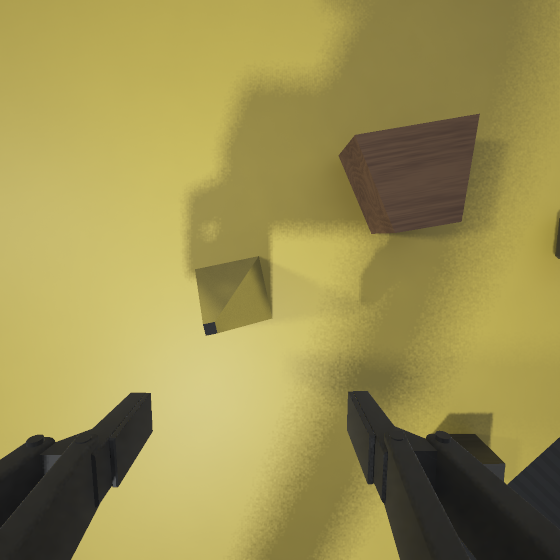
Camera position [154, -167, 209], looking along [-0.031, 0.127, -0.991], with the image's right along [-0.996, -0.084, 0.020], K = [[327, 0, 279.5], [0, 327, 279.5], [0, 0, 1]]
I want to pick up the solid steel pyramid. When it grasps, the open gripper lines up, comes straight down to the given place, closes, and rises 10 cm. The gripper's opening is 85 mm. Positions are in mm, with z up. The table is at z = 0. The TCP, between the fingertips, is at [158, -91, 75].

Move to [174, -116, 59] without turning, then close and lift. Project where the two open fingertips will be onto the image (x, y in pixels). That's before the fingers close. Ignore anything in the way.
[130, 340] and [311, 340]

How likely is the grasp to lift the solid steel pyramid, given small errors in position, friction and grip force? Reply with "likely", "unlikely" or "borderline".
likely
